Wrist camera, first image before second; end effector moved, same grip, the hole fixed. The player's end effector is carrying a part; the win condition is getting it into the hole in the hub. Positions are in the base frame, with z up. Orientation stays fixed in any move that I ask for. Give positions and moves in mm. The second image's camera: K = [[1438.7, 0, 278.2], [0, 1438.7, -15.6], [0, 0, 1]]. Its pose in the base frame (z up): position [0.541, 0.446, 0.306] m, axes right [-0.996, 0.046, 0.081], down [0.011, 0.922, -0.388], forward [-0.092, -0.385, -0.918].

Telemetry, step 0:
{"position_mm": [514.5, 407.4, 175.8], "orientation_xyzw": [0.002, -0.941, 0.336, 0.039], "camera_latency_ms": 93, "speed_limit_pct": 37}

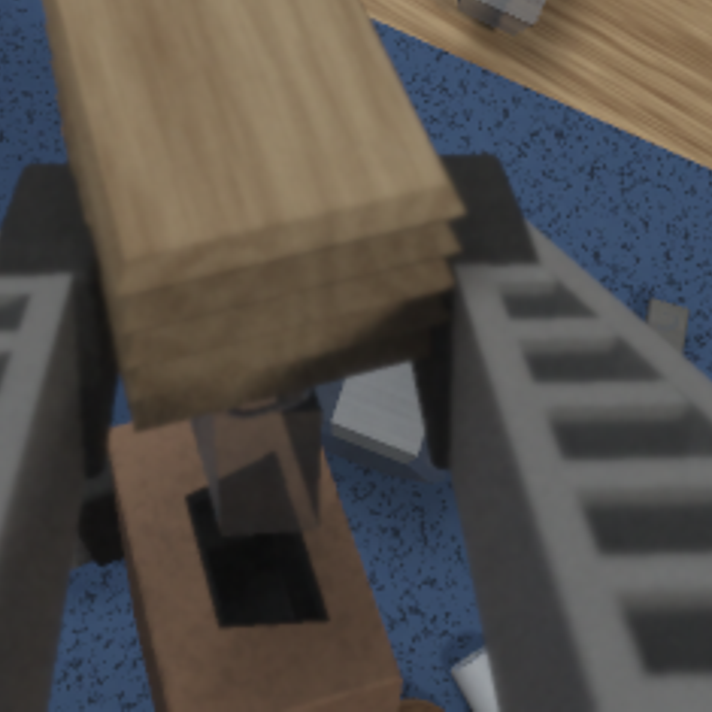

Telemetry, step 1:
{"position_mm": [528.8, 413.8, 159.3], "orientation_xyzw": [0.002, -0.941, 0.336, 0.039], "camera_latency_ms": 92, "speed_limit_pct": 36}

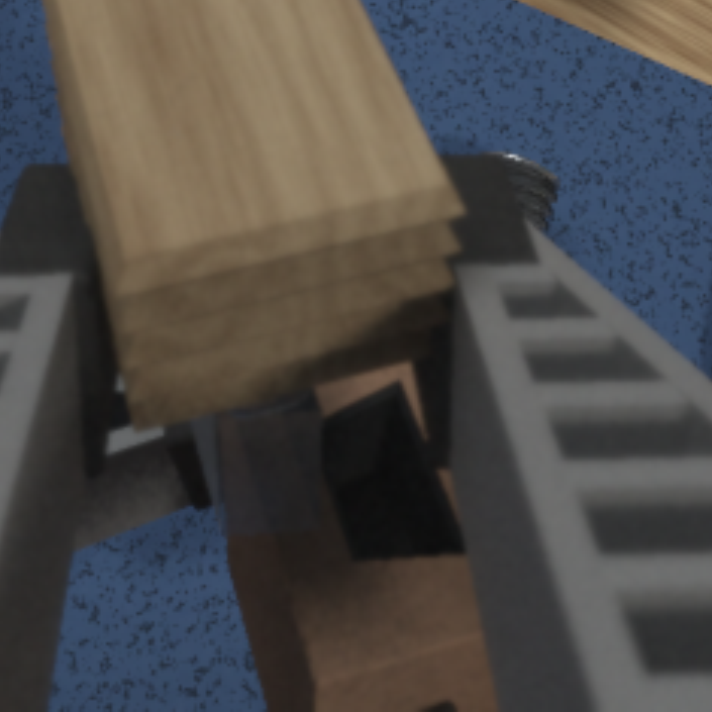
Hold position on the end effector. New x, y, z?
[528.8, 413.8, 159.3]
